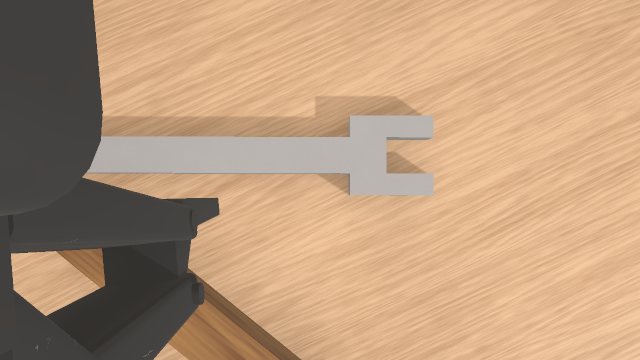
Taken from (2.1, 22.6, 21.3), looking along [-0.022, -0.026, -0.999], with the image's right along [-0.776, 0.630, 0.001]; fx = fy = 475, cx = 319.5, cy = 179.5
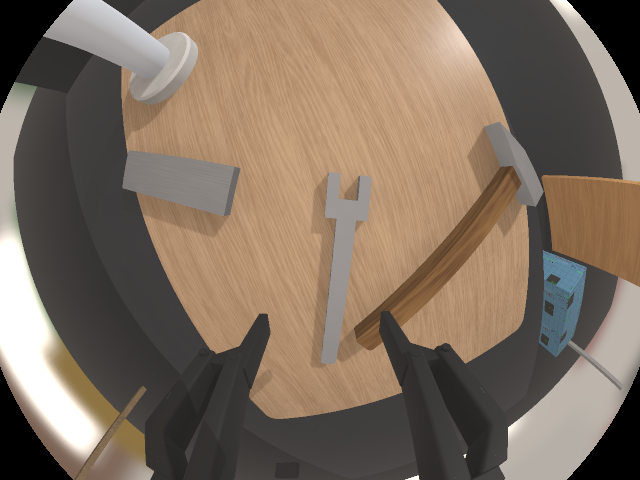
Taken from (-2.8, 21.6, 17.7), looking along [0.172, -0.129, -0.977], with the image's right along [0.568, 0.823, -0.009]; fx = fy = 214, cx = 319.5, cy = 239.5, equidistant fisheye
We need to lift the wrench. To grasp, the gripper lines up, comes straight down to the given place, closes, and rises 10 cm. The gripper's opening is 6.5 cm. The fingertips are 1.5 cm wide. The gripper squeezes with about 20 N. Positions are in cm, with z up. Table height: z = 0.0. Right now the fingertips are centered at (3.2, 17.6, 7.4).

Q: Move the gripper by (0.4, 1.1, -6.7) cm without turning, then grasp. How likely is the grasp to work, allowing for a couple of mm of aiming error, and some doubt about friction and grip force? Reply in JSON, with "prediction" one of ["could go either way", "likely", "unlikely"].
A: {"prediction": "could go either way"}
